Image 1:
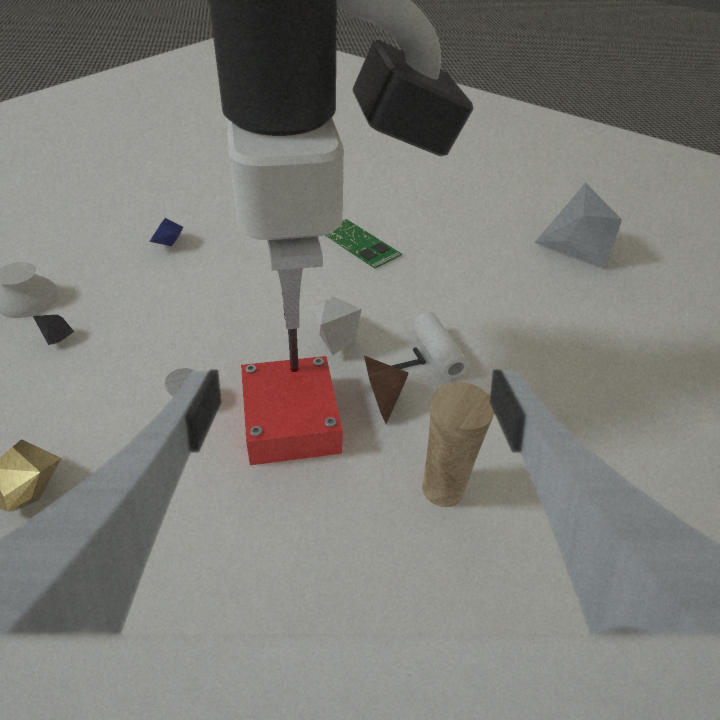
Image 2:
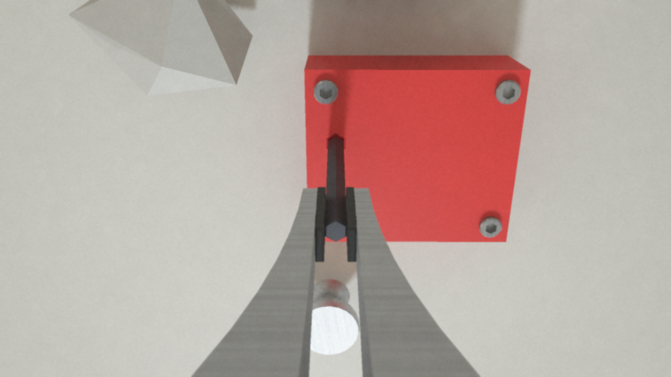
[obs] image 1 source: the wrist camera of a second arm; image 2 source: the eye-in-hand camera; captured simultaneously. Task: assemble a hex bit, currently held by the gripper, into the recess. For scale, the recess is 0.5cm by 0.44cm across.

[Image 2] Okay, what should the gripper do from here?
It's lined up and straight, so push it straight in.

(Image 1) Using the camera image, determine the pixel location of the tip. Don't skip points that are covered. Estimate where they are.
[294, 366]

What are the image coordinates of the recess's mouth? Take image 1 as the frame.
[294, 368]

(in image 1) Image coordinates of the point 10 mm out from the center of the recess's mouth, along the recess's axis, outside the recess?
[294, 356]

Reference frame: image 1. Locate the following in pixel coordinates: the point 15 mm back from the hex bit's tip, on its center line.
[293, 347]

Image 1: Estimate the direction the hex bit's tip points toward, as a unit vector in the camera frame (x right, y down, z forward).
[-0.03, 0.72, 0.70]

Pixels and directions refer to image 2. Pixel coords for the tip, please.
[335, 145]

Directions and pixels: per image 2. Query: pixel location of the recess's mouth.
[335, 143]

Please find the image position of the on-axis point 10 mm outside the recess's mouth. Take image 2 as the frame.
[335, 156]

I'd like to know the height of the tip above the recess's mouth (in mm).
1.5

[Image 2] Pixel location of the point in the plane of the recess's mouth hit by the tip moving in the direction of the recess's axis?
[335, 143]

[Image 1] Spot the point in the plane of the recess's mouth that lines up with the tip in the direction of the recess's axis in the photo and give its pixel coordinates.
[294, 368]
